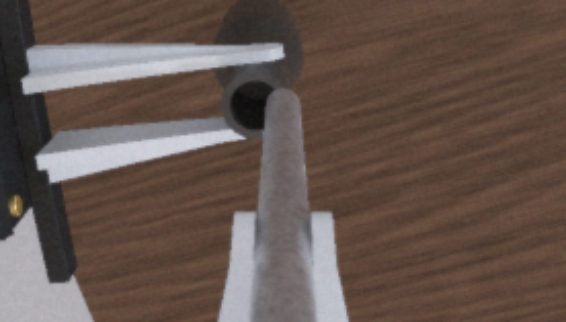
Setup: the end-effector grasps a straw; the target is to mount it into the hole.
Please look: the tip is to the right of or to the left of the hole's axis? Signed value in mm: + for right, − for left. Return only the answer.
5.7

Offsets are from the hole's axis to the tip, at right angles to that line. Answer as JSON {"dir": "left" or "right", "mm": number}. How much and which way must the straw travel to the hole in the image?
{"dir": "left", "mm": 5.7}

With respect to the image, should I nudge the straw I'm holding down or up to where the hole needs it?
down

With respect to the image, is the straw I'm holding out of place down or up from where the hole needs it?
up

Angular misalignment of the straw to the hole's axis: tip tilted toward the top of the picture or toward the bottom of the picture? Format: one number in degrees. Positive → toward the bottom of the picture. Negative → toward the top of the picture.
-1

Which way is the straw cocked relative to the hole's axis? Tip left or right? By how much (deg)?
Right, 1 degree

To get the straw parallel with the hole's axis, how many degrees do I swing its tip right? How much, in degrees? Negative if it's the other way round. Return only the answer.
-1

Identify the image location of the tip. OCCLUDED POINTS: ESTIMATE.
(283, 104)

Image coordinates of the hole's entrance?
(255, 105)

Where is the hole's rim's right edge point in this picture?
(280, 105)

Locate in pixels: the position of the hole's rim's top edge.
(254, 80)

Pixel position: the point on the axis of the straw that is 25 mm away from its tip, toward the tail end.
(283, 141)

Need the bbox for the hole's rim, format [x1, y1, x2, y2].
[229, 80, 280, 130]

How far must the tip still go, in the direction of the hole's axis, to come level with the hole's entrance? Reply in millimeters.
Can't tell exactly from nearly end-on: probably 0 to 10 mm. A side view would settle it.

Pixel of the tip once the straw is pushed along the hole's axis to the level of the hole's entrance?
(282, 96)

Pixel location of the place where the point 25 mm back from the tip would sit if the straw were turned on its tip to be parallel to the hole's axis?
(286, 138)

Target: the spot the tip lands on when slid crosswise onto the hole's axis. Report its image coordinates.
(254, 114)
